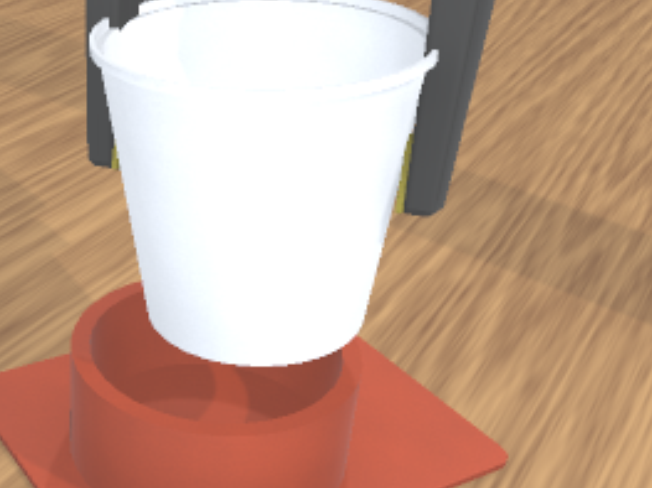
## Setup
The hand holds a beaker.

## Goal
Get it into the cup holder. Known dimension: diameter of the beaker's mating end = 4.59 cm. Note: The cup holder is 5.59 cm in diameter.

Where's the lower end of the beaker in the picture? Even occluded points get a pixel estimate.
(254, 307)

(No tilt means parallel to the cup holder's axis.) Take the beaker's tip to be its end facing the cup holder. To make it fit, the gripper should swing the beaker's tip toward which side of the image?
Left

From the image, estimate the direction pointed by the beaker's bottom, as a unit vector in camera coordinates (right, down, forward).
[0.04, 0.88, 0.48]

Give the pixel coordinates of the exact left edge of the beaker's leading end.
(148, 302)

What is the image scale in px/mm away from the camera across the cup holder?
2.5

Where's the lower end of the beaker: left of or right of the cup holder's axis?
right

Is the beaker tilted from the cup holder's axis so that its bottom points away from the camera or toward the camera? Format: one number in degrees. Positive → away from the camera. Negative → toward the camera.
-1

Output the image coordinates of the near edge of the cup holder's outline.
(206, 421)

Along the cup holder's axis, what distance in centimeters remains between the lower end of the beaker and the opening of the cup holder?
1.18 cm

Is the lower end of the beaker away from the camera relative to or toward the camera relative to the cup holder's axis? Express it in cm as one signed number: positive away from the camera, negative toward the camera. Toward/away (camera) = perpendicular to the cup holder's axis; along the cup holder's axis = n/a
-0.15

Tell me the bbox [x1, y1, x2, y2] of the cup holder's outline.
[90, 282, 342, 423]

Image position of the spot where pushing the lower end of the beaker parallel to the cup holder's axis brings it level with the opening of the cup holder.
(249, 353)

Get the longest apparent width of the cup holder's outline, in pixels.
253 px

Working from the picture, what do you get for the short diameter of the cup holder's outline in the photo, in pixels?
139 px

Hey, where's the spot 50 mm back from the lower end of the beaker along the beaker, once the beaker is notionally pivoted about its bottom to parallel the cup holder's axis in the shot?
(278, 86)

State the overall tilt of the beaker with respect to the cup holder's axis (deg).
4°
